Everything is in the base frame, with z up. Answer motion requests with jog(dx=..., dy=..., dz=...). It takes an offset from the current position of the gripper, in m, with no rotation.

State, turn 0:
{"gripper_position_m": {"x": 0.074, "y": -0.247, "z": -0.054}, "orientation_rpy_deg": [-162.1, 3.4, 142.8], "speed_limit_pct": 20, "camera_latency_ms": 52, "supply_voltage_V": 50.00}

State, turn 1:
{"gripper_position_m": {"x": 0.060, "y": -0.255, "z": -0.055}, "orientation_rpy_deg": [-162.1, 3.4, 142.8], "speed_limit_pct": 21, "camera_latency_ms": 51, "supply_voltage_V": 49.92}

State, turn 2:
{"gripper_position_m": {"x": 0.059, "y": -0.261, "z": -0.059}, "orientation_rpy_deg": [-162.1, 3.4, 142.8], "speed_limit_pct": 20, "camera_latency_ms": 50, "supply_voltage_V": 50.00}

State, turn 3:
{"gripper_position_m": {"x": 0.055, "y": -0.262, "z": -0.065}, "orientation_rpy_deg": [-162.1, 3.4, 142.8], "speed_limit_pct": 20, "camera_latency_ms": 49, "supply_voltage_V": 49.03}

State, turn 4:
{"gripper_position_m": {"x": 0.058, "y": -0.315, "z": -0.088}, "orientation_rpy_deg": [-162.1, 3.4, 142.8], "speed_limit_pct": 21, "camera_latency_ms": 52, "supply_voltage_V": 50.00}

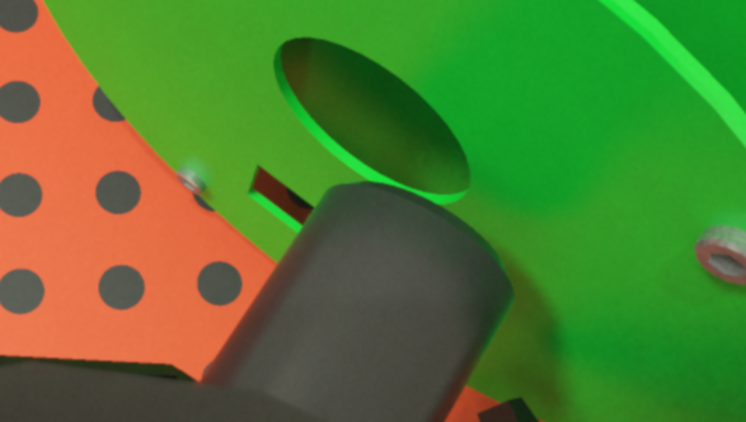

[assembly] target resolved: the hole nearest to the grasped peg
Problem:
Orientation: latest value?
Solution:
[-162.1, 3.4, 142.8]

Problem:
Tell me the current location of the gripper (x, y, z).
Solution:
{"x": 0.058, "y": -0.315, "z": -0.088}

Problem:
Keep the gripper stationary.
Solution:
jog(dx=0.000, dy=0.000, dz=0.000)

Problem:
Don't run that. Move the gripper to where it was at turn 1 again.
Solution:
jog(dx=0.002, dy=0.060, dz=0.033)
